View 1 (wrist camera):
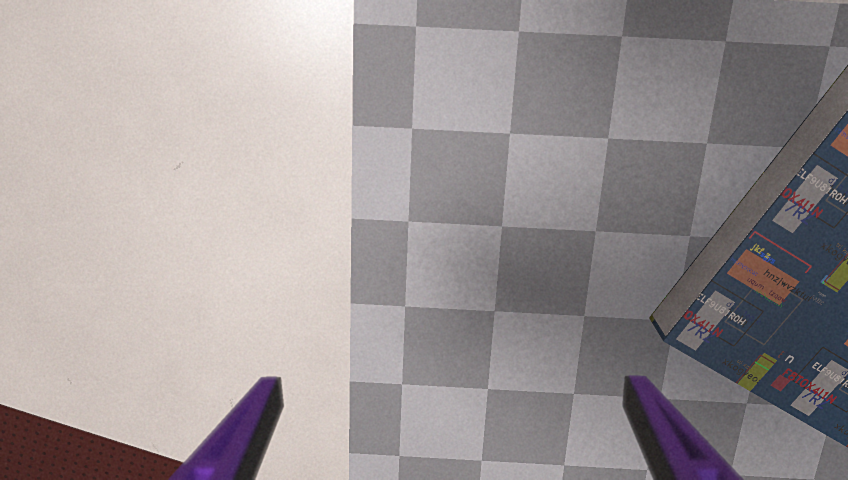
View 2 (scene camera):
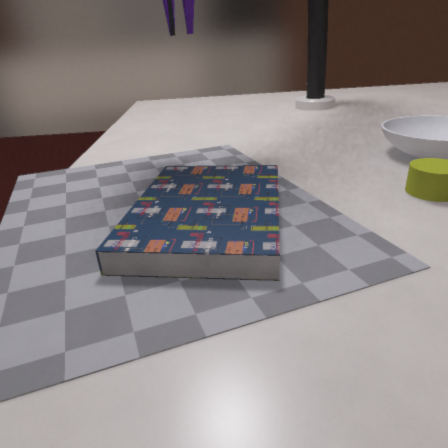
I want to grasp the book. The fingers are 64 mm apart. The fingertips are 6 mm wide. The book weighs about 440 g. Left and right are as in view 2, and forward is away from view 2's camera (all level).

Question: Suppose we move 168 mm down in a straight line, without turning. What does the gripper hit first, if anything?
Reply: The table
